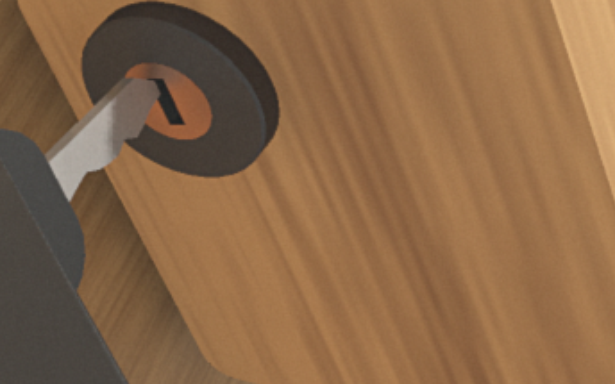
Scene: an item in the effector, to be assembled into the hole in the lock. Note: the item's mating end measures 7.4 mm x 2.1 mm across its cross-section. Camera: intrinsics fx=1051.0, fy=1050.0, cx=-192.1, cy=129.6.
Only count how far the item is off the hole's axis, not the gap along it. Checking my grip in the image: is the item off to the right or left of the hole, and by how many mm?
Left, 3 mm

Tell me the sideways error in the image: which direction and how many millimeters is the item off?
Left, 3 mm

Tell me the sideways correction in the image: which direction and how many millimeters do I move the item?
Right, 3 mm

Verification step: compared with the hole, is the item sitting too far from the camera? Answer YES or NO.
NO

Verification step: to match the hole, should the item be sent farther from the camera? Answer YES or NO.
YES

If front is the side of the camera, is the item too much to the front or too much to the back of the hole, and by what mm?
Too much to the front, 1 mm.

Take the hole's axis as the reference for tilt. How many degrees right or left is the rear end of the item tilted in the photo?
3° left.

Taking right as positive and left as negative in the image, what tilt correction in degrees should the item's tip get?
-3°

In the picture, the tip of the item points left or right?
right
